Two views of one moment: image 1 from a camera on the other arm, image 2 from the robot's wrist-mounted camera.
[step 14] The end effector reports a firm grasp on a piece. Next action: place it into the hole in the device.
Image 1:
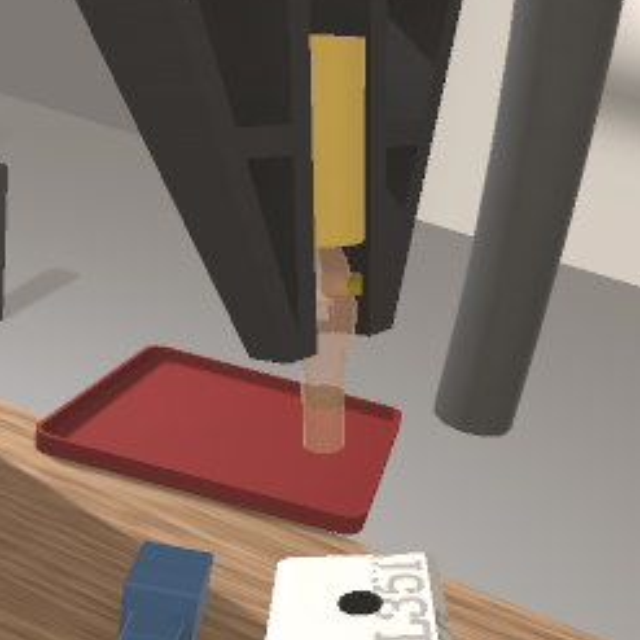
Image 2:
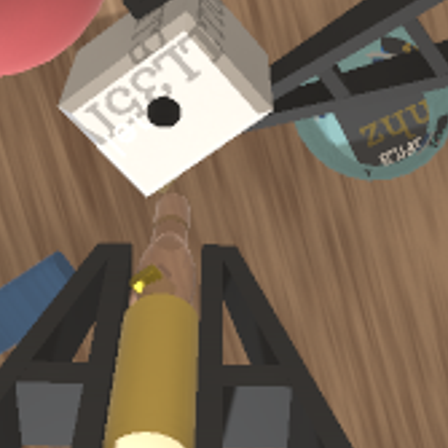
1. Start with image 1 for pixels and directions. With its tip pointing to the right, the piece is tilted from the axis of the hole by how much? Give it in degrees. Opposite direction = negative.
-1.6
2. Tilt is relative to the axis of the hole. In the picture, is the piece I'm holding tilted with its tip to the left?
Yes
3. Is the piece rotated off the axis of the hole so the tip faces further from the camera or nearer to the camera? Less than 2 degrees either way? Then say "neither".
neither
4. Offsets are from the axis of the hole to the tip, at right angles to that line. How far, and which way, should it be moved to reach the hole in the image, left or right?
3.3 mm right
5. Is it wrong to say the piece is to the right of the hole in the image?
Yes
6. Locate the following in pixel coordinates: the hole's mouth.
(360, 602)
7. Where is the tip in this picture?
(323, 445)
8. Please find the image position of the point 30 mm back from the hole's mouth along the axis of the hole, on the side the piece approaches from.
(353, 344)
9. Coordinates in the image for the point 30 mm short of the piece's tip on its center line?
(320, 136)
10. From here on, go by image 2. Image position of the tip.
(173, 207)
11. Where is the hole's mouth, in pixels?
(163, 112)
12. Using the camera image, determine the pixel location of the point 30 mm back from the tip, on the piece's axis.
(154, 394)
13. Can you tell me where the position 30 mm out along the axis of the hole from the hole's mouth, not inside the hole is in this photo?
(146, 246)
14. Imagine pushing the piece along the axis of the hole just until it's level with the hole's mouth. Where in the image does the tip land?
(180, 126)
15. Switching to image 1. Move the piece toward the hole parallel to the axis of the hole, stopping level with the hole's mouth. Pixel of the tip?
(330, 605)
